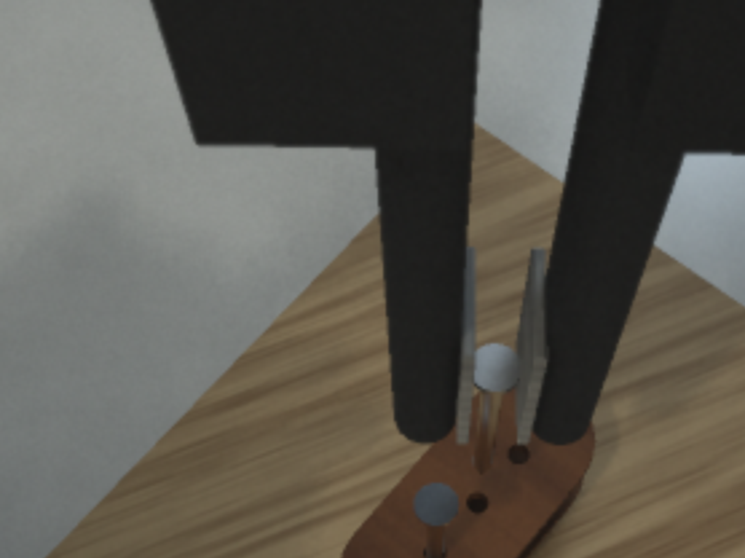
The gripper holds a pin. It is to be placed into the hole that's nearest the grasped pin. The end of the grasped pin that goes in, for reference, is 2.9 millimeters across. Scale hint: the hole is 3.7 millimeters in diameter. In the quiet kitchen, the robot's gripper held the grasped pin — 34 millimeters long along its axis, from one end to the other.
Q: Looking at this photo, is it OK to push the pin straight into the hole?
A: Yes. It's lined up and straight, so push it straight in.
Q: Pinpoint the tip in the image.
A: (481, 473)
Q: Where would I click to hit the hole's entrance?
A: (477, 502)
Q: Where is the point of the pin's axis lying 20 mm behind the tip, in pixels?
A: (488, 416)
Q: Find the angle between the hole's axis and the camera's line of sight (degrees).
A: 21°
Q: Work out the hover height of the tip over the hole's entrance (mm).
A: 12.6 mm
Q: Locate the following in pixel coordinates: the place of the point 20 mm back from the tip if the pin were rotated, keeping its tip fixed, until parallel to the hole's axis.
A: (488, 416)
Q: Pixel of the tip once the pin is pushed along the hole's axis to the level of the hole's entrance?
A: (477, 502)
